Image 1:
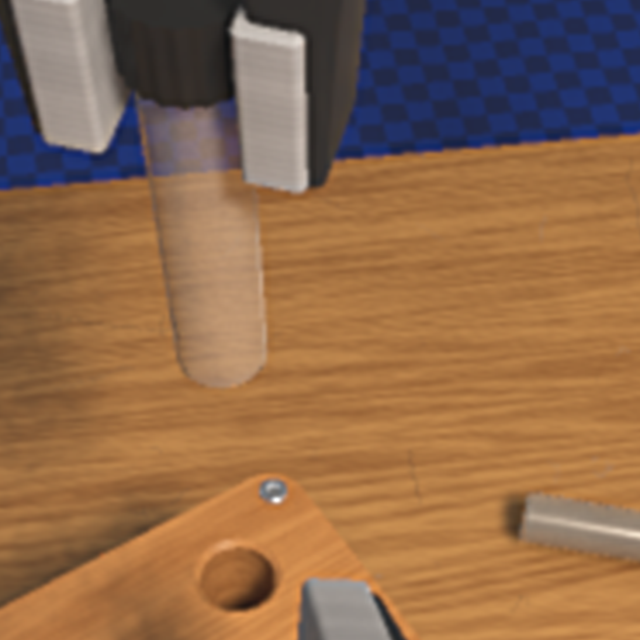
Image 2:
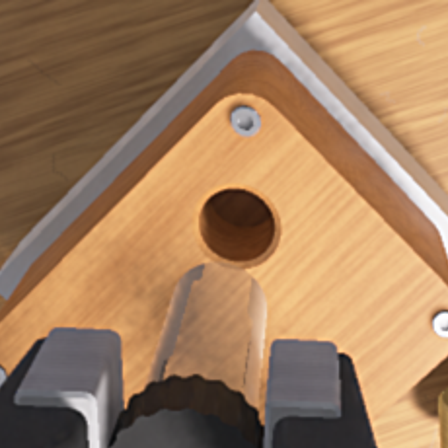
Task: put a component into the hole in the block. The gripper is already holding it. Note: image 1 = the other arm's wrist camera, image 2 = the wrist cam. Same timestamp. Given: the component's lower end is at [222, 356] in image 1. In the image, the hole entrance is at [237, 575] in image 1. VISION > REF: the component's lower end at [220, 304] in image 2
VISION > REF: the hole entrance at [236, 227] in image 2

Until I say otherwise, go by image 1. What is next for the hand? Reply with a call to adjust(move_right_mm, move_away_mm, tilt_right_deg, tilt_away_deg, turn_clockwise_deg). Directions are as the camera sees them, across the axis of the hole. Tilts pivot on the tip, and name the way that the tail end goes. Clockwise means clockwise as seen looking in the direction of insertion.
adjust(-1.7, -3.0, 0, 0, 0)

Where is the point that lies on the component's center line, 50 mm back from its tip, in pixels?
[188, 55]

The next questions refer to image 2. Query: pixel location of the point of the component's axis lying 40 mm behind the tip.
[199, 410]

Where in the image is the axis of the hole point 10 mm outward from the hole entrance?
[233, 241]

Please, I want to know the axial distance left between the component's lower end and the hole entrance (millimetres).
56 mm

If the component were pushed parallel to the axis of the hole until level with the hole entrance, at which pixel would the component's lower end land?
[239, 209]

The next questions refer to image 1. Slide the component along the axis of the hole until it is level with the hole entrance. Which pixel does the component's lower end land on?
[245, 561]
